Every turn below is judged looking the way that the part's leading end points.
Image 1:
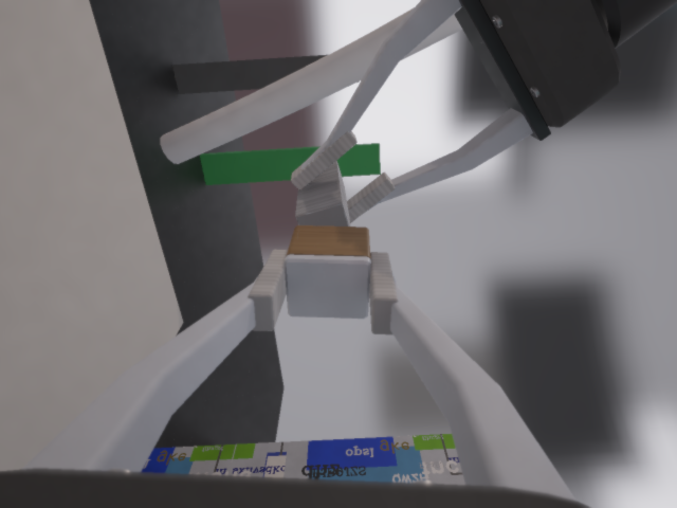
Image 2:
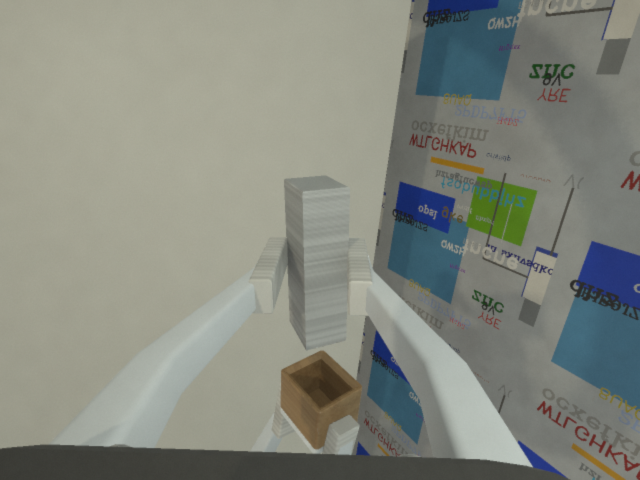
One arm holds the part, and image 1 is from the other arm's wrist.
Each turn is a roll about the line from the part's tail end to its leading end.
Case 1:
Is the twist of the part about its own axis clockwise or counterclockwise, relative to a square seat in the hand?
counterclockwise
